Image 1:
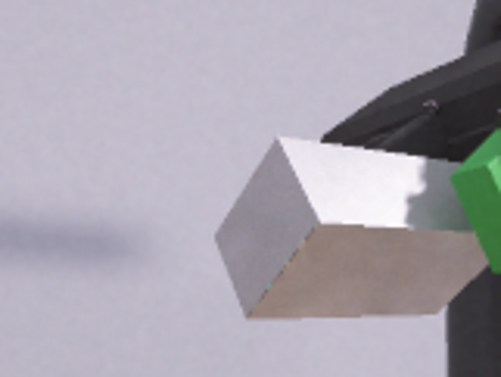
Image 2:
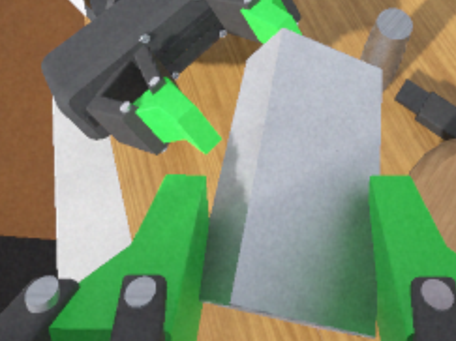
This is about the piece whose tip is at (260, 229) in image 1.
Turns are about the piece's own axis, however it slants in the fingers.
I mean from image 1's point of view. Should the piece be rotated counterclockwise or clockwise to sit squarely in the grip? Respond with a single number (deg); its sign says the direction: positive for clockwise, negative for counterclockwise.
28
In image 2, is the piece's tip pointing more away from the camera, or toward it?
away
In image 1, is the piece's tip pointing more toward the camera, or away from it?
toward
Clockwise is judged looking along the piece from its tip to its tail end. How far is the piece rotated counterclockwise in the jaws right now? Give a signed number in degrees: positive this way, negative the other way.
28
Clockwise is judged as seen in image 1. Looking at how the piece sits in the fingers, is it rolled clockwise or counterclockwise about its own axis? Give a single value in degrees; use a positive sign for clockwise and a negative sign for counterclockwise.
-28
